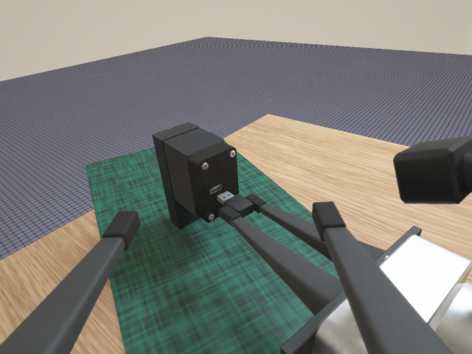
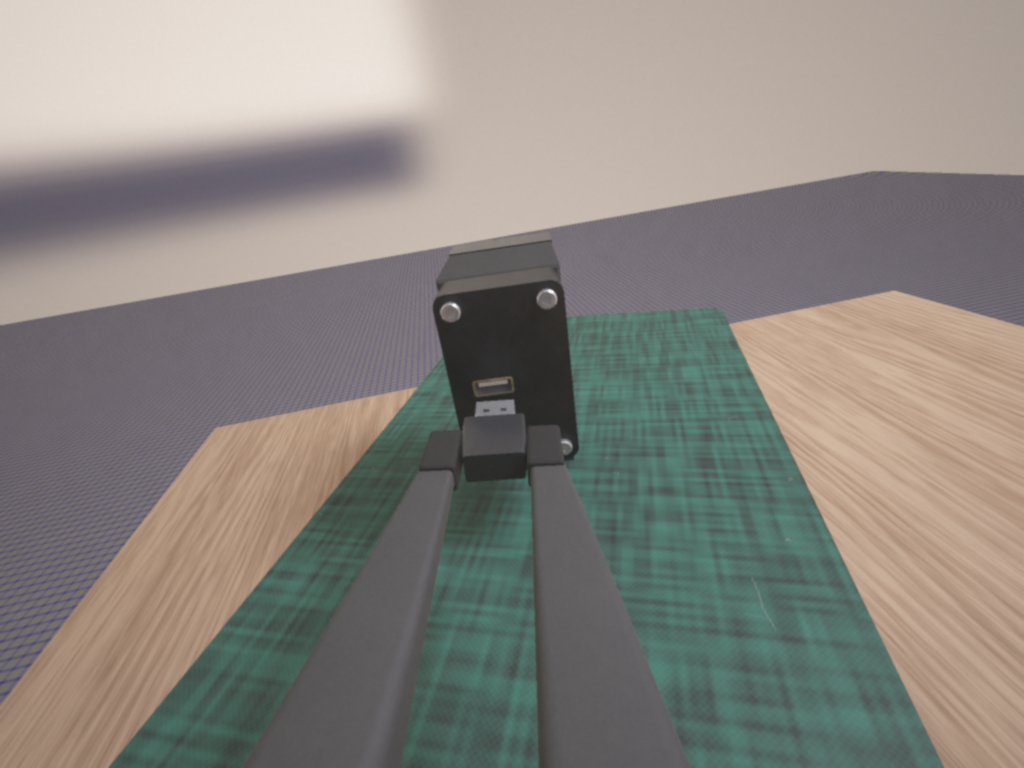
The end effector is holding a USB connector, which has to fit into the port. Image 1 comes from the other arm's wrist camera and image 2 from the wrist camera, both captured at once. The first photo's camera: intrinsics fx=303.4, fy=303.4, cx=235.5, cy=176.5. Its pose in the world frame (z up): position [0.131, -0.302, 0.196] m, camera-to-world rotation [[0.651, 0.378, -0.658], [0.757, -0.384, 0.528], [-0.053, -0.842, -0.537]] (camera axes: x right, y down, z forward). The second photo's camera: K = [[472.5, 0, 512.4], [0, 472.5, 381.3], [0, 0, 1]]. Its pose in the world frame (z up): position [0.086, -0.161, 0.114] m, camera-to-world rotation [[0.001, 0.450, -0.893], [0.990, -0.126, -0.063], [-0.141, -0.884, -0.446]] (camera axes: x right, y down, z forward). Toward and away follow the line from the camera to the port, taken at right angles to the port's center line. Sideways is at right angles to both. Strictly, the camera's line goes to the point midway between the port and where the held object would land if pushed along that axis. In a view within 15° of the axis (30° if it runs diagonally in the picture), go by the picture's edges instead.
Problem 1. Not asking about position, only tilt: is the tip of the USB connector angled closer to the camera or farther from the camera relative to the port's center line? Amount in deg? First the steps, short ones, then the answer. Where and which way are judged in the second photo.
Tip at [495, 406]
30 mm back along its center line: [494, 466]
If it were straight, that would be at [491, 463]
The difference has a component of 2.7 px farther from the camera
At about 3.1 px/mm, that's 2.7 / 3.1 = 0.9 mm
Its rear end leans asin(0.9 / 30) = 2° that way, so its tip points closer to the camera
=> 2° closer
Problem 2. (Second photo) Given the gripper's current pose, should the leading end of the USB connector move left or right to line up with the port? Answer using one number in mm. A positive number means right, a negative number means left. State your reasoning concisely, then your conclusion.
Tip at [495, 406], port at [493, 386]
Gap along the axis ≈ 8.4 mm
Pushed straight in, it lands at [496, 394]
Its miss has a component of 3.4 px right
Scale that way ≈ 3.0 px/mm
Offset = 3.4 / 3.0 = 1.1 mm
=> -1.1
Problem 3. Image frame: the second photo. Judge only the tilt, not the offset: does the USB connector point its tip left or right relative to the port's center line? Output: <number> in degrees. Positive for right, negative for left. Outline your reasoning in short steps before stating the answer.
Tip at [495, 406]
30 mm back along its center line: [494, 466]
If it were straight, that would be at [491, 463]
The difference has a component of 3.2 px right
At about 3.81 px/mm, that's 3.2 / 3.81 = 0.8 mm
Its rear end leans asin(0.8 / 30) = 2° that way, so its tip points left
=> -2
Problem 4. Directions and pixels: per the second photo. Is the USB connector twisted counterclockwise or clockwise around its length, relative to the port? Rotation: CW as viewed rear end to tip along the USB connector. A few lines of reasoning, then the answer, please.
Across its tip, its midline runs from [476, 407] to [514, 405]
Matched to the port, that would run from [476, 409] to [514, 404]
So it's rolled about 4° clockwise
=> Clockwise
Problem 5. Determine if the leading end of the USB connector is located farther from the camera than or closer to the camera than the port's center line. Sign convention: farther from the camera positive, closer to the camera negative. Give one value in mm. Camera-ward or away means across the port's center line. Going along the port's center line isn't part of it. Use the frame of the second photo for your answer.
+2.7
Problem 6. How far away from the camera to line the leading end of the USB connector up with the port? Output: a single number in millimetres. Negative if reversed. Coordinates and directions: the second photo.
-2.7
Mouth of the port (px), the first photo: [215, 189]
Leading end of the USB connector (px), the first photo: [222, 195]
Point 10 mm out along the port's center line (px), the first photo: [222, 193]
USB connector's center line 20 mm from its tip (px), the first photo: [237, 206]
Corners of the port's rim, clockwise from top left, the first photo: [209, 189], [220, 184], [221, 188], [210, 194]
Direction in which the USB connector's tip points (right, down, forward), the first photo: [-0.67, -0.40, 0.63]
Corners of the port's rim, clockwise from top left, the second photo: [474, 382], [510, 378], [512, 390], [476, 395]
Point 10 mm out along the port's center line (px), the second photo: [492, 401]
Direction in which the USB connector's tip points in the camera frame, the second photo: [-0.03, -0.48, 0.88]
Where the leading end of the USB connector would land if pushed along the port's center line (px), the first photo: [216, 191]
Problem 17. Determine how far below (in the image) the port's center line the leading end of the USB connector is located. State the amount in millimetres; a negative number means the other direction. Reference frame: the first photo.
+1.4
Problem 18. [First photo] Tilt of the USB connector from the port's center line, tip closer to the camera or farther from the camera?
Closer
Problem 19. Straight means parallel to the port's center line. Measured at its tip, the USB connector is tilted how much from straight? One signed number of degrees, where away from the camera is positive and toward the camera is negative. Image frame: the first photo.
-2°
